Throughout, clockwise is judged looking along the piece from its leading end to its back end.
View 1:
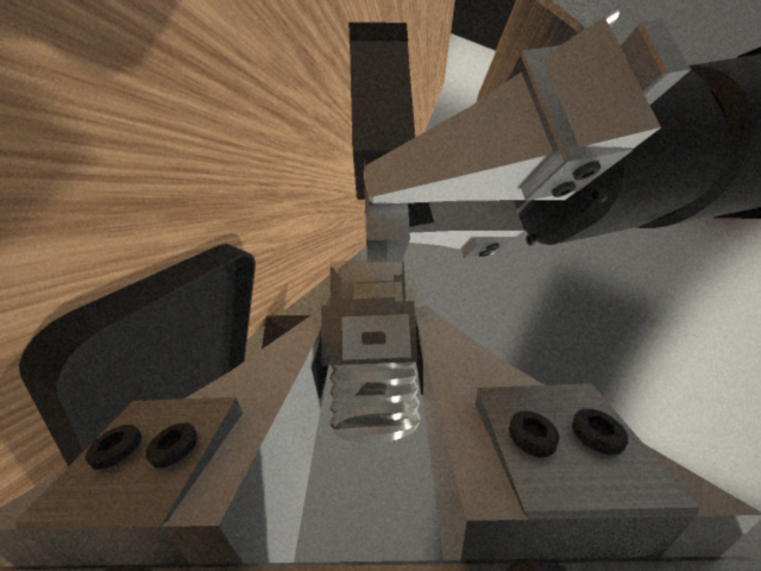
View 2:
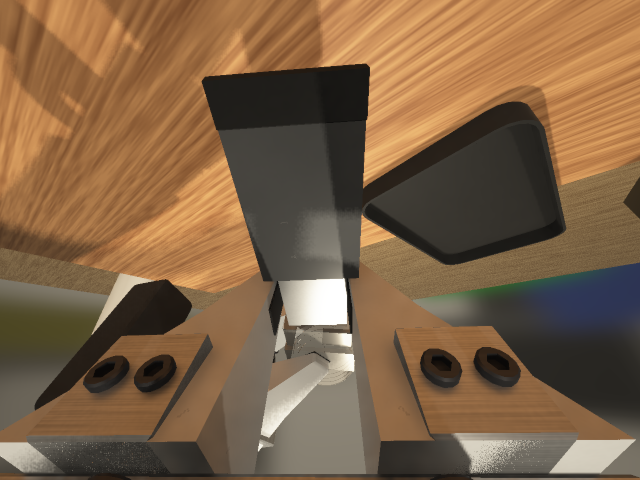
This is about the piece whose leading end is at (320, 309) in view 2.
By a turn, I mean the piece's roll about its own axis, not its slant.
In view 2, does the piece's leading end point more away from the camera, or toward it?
toward
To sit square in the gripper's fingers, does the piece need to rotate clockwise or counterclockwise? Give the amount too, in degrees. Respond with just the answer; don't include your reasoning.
0°
